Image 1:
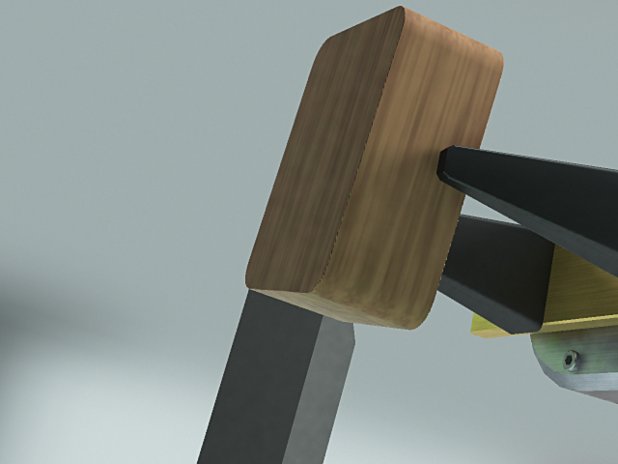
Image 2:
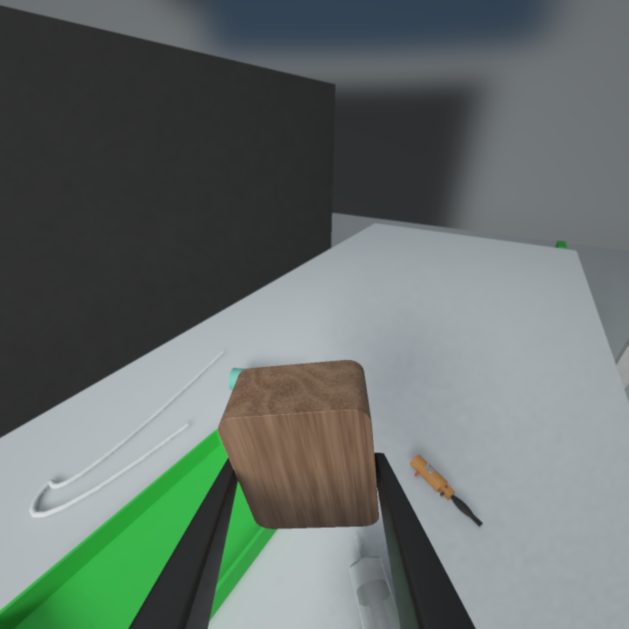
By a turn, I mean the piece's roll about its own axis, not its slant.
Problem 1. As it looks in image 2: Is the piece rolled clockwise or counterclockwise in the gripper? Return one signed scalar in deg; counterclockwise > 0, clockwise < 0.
+8

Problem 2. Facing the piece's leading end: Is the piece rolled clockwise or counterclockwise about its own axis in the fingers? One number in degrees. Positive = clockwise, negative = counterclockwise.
+8
